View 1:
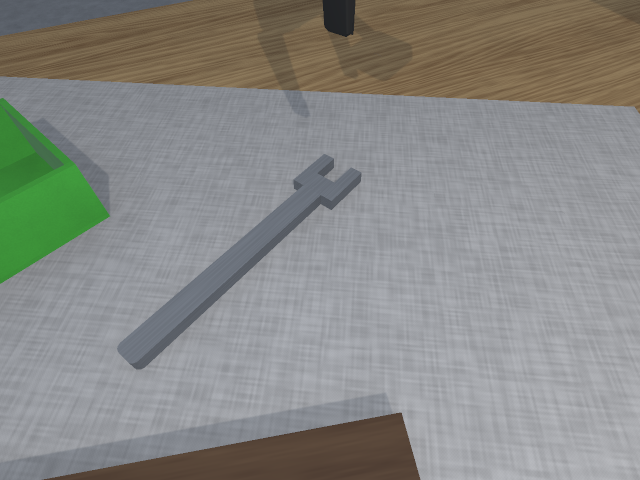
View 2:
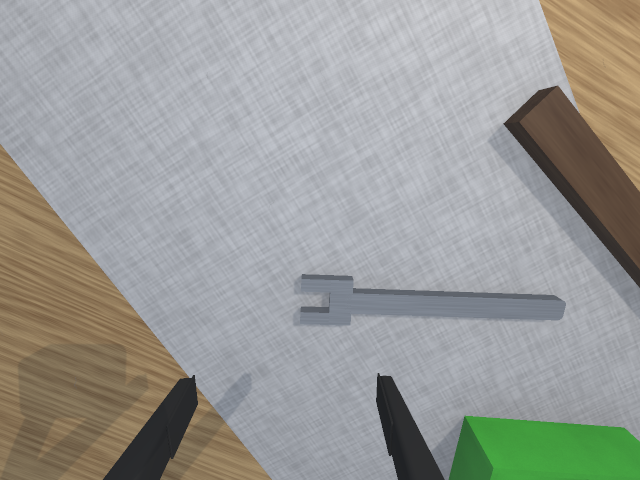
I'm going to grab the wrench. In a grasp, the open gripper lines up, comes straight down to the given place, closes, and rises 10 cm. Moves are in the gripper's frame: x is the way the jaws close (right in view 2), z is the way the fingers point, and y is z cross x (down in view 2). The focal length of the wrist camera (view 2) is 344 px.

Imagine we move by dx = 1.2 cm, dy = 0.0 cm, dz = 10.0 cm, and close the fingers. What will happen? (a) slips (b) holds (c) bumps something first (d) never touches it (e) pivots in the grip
b

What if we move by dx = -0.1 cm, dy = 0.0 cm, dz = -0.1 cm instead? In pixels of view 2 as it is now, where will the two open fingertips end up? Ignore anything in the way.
(193, 391) and (374, 389)

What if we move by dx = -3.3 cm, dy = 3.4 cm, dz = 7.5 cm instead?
(188, 350) and (294, 349)

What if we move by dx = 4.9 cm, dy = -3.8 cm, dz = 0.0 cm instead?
(346, 282) and (541, 280)

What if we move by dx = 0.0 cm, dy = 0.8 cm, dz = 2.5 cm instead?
(218, 365) and (365, 363)

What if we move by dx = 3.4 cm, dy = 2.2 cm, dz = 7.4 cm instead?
(306, 331) and (413, 330)

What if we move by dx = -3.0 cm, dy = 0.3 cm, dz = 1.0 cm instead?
(124, 377) and (290, 375)

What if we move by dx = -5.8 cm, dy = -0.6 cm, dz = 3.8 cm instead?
(89, 320) and (228, 318)

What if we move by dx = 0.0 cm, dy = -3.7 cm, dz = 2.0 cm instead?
(204, 263) and (371, 262)
